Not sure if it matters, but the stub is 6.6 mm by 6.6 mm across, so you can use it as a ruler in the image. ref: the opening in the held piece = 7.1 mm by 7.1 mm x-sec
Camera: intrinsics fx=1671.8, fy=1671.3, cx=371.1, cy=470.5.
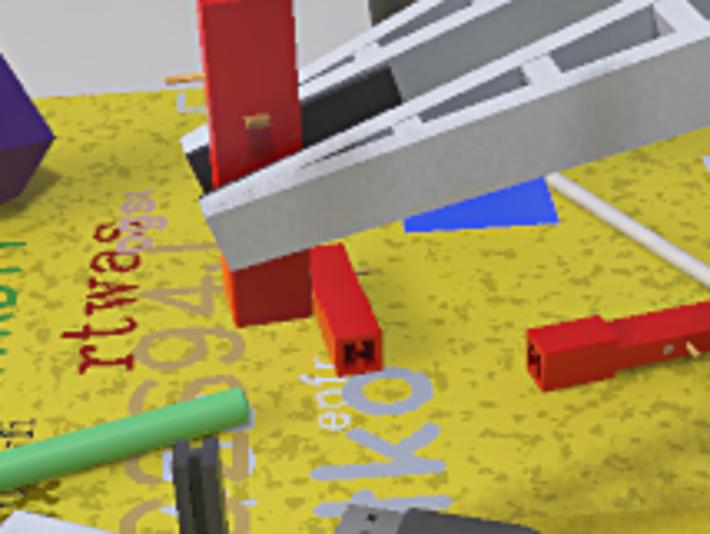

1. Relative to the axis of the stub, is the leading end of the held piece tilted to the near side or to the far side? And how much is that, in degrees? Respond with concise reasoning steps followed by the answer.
Leading end at (268, 303)
30 mm back along its center line: (251, 97)
If it were straight, that would be at (251, 97)
The difference has a component of 0.0 px to the near side
At about 3.52 px/mm, that's 0.0 / 3.52 = 0.0 mm
Its back end leans asin(0.0 / 30) = 0° that way
=> 0°

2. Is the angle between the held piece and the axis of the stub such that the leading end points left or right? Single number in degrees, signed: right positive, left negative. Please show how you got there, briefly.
Leading end at (268, 303)
30 mm back along its center line: (251, 97)
If it were straight, that would be at (251, 97)
The difference has a component of 0.0 px right
At about 8.1 px/mm, that's 0.0 / 8.1 = 0.0 mm
Its back end leans asin(0.0 / 30) = 0° that way
=> 0

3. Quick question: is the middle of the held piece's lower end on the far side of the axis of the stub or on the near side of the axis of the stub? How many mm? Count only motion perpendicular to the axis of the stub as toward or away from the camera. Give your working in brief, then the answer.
Leading end at (268, 303), stub at (195, 452)
Gap along the axis ≈ 25.8 mm
Pushed straight on, it lands at (280, 456)
Its miss has a component of 12.1 px to the near side
Scale that way ≈ 4.16 px/mm
Offset = 12.1 / 4.16 = 2.9 mm
=> near side, 2.9 mm

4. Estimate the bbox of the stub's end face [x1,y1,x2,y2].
[171, 438, 218, 467]

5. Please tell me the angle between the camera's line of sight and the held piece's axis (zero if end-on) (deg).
58°

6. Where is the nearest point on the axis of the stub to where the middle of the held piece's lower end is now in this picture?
(177, 300)
